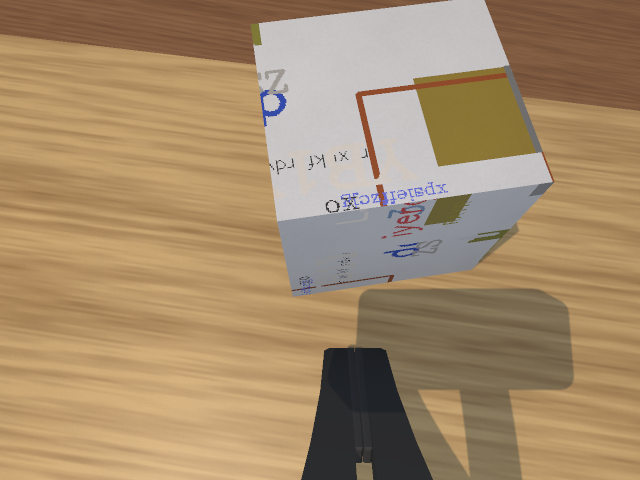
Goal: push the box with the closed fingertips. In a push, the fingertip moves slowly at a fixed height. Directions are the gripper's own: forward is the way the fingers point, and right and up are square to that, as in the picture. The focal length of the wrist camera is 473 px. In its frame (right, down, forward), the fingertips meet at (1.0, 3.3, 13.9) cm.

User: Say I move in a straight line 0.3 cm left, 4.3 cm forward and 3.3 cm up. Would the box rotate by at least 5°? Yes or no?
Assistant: Yes
